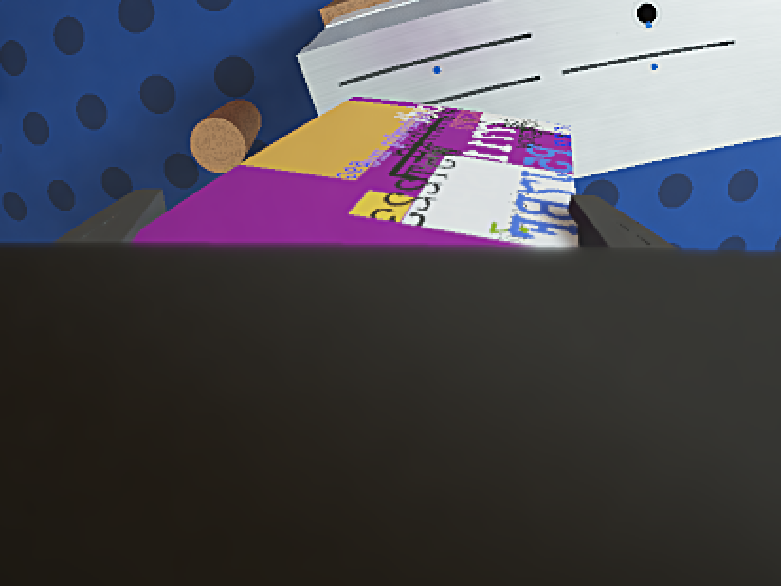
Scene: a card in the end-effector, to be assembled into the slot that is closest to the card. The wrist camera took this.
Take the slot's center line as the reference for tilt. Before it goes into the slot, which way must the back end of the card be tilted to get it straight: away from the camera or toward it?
The back end must be tilted 7° away from the camera.
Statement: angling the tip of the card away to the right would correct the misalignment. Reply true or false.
false
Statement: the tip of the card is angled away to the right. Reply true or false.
true
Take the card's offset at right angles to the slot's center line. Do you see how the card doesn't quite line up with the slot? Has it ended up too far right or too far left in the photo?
It's ended up too far right.
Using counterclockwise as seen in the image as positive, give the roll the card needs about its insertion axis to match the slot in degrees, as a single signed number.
20
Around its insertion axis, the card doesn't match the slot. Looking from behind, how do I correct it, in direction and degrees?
Counter-clockwise by 20°
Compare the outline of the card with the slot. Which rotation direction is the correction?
Counterclockwise
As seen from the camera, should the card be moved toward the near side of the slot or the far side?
far
